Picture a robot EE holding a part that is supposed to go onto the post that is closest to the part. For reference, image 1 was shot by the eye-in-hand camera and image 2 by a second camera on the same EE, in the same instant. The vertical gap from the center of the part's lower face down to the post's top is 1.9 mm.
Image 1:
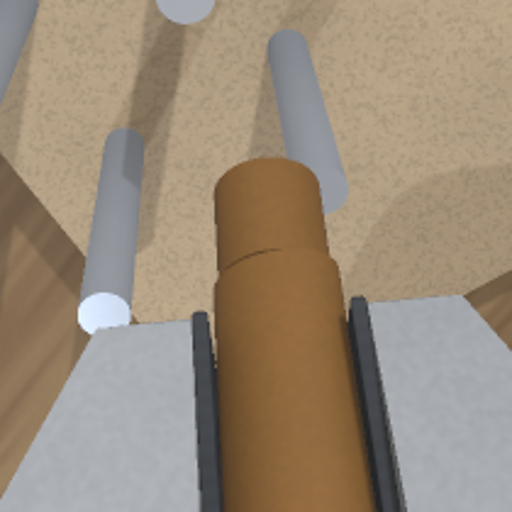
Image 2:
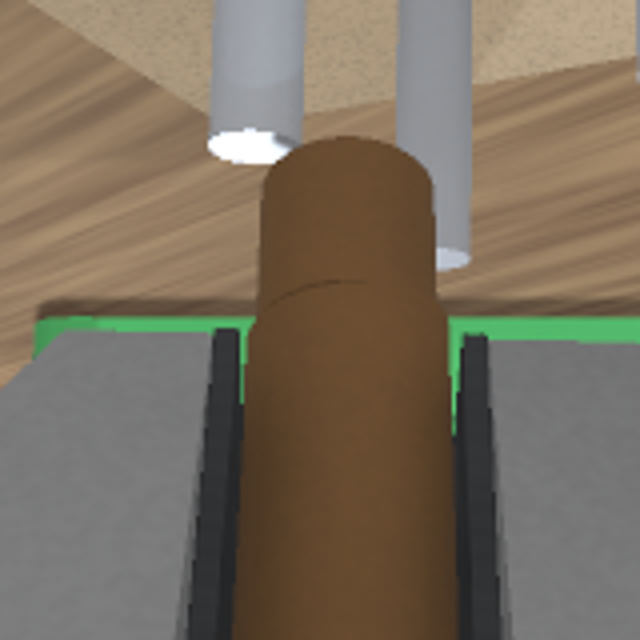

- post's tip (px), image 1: (321, 191)
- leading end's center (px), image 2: (348, 192)
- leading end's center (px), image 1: (266, 189)
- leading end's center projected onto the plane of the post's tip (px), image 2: (348, 161)
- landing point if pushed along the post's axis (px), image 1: (265, 179)
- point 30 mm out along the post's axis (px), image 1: (371, 402)
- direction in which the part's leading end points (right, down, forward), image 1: [-0.06, -0.67, 0.74]
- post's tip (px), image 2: (255, 147)
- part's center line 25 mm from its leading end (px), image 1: (291, 443)
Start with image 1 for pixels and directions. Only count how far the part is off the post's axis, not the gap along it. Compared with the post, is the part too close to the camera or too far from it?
Too close
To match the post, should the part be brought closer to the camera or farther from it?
Farther
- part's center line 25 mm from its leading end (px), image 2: (344, 568)
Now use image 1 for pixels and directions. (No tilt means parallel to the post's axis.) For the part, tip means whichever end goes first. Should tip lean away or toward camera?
away
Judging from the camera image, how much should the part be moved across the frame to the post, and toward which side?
5.2 mm toward the right
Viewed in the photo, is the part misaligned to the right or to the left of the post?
Left
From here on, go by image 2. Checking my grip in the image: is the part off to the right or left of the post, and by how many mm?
Right, 5.4 mm
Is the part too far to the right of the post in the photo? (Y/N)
Y
